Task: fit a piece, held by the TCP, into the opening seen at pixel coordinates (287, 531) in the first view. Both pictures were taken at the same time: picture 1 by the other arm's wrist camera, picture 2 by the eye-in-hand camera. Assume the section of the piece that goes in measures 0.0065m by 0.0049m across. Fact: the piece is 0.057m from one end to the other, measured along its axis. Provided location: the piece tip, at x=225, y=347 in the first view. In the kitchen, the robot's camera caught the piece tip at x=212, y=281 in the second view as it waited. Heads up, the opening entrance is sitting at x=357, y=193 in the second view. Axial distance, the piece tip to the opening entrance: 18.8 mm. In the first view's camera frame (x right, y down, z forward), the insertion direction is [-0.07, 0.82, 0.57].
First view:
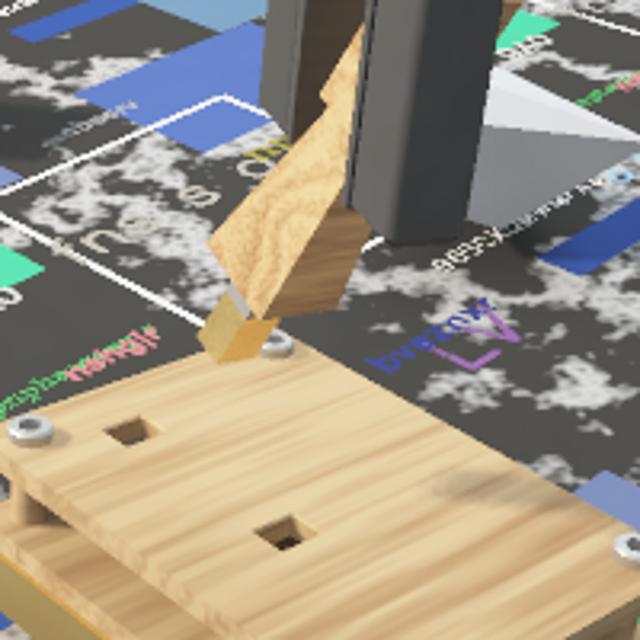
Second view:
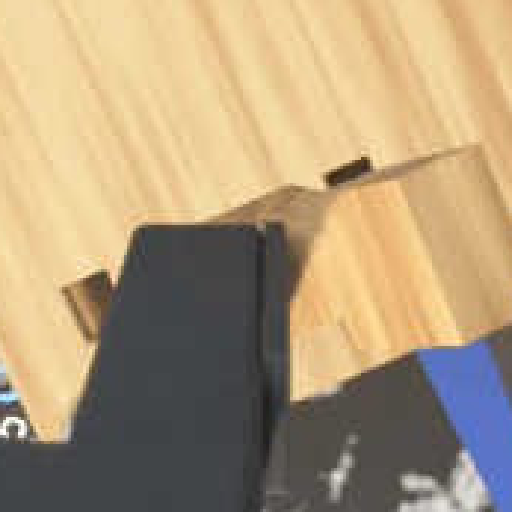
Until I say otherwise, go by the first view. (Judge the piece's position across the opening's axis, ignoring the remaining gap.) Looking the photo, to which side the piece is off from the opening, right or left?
Left

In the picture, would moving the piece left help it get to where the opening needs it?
No

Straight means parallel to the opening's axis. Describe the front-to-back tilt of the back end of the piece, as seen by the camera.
Leaning toward the camera

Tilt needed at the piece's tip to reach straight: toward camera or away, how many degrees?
Toward, 14°

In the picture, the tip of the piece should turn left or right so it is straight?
right

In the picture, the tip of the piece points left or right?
left

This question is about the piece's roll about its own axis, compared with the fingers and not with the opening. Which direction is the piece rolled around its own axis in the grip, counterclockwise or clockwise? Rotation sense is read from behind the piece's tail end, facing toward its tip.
Counterclockwise

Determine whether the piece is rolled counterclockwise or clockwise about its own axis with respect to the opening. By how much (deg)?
Clockwise, 3°

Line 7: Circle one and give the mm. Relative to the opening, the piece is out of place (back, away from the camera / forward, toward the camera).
Back, away from the camera, 12.1 mm

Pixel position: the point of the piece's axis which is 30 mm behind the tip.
x=339, y=172

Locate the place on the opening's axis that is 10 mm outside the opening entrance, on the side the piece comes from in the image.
x=295, y=464

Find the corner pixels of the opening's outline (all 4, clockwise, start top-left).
x=254, y=530, x=292, y=514, x=320, y=532, x=282, y=549

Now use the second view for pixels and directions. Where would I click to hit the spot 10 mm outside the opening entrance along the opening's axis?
x=362, y=212

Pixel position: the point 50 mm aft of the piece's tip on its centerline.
x=429, y=249

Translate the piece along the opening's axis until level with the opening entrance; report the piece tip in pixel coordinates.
x=216, y=239

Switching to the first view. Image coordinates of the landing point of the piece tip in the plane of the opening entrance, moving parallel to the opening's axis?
x=213, y=473
